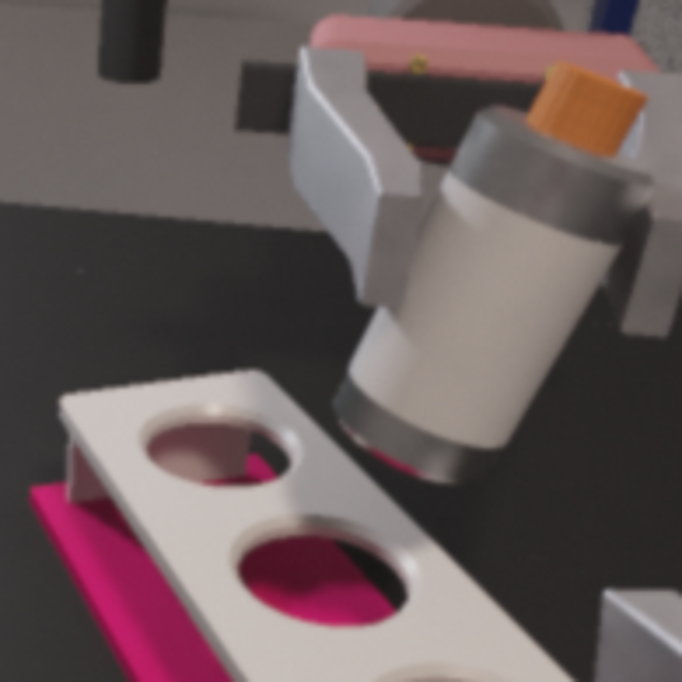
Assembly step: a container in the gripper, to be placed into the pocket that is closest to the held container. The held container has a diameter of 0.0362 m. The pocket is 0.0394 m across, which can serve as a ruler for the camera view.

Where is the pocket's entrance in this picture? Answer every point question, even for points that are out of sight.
(324, 567)

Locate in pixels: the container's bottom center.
(406, 442)

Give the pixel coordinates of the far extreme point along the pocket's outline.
(334, 521)

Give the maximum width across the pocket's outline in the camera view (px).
177

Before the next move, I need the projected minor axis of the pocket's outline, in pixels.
99

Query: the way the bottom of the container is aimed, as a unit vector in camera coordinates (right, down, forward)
[-0.32, 0.83, 0.45]

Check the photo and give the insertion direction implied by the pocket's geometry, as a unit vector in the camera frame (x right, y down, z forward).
[-0.02, 0.85, 0.52]

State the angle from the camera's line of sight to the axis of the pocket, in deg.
55

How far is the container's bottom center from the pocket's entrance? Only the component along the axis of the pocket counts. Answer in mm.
29.7 mm

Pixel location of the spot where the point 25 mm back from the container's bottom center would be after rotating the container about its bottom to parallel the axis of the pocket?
(427, 340)

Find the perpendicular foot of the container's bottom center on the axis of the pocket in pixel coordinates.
(344, 456)

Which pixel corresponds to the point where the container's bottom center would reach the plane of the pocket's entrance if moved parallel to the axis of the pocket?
(383, 552)

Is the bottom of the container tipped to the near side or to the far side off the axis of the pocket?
Near side

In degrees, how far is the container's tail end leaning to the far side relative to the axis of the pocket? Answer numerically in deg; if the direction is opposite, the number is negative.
9

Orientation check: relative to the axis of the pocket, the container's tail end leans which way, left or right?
Right

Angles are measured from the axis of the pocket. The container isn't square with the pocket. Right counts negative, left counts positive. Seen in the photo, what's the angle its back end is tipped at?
-15°

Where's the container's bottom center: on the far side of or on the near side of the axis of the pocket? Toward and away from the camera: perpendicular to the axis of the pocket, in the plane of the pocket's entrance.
Far side

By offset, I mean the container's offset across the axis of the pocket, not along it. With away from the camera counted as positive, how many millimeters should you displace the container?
-10.8 mm
